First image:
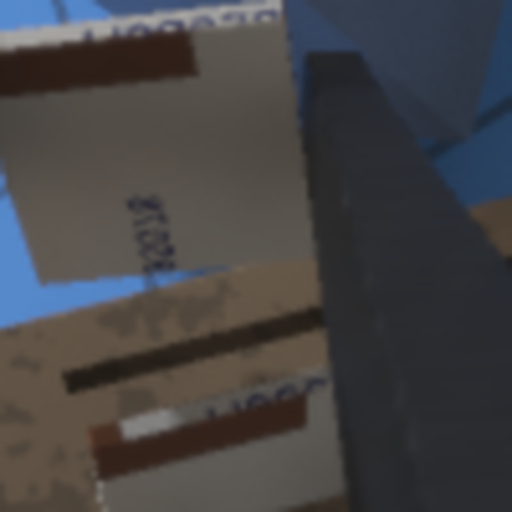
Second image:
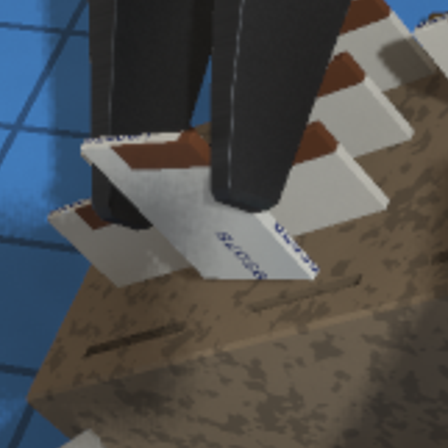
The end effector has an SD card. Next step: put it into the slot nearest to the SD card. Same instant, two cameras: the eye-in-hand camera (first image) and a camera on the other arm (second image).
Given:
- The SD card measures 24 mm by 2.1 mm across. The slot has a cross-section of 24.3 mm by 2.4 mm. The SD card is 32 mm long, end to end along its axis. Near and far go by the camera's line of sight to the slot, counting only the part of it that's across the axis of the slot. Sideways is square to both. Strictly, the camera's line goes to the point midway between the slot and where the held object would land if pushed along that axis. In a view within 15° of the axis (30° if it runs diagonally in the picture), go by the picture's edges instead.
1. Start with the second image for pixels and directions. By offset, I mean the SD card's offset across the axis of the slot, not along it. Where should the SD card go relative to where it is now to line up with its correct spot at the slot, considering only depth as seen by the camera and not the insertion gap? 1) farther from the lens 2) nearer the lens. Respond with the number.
1
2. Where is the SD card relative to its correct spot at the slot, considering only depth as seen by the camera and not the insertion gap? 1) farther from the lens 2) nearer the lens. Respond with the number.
2
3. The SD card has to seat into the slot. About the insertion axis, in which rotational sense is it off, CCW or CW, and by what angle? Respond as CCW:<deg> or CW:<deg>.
CW:13
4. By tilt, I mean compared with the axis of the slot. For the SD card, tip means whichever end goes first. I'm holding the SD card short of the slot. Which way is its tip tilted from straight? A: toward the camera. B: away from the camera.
B
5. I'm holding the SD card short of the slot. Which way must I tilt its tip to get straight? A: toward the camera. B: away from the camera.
A
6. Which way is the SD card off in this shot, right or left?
It's off to the left.
